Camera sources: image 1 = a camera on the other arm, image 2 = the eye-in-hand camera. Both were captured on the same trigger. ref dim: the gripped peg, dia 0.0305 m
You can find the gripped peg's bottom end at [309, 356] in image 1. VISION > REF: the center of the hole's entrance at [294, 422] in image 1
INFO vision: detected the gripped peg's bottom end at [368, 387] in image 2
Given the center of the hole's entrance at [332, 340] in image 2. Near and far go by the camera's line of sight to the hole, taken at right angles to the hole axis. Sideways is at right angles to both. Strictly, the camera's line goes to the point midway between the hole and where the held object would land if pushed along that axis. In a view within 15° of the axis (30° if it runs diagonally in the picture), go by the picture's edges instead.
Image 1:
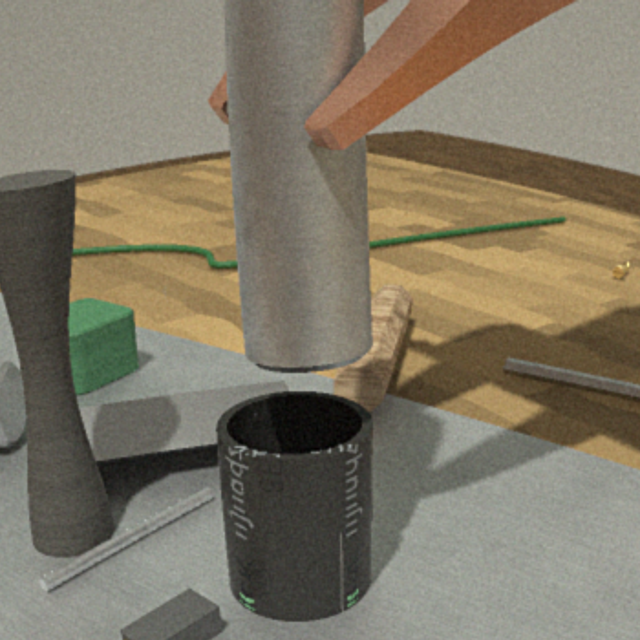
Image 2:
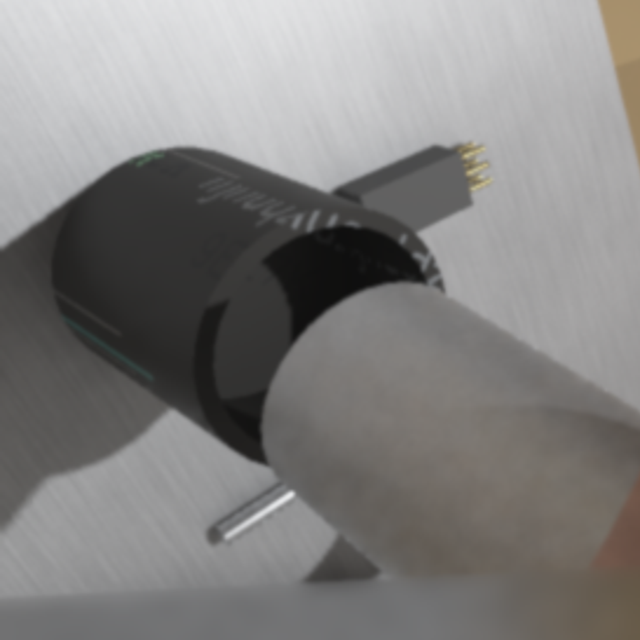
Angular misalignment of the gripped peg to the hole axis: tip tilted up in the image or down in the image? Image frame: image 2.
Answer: Up
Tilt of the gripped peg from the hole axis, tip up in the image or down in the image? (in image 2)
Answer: Up
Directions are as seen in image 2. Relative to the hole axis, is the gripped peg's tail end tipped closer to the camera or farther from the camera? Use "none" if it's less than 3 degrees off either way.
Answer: Farther
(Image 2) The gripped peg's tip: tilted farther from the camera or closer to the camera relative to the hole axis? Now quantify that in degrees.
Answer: Closer, 4 degrees
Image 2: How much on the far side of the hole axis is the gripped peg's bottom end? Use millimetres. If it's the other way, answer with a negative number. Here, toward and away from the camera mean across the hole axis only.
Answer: -3.4
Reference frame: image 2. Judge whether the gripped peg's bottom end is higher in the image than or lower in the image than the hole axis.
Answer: Lower
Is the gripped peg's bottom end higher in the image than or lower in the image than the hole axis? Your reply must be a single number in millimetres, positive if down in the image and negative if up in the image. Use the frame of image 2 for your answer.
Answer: 3.2
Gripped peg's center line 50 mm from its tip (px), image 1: [298, 146]
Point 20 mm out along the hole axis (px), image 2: [416, 383]
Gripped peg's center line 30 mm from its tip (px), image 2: [517, 495]
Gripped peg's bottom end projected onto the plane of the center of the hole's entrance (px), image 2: [301, 350]
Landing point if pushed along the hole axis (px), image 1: [310, 417]
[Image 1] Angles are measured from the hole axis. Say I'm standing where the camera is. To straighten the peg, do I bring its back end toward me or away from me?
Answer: Toward
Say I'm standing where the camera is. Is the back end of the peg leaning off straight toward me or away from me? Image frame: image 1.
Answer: Away
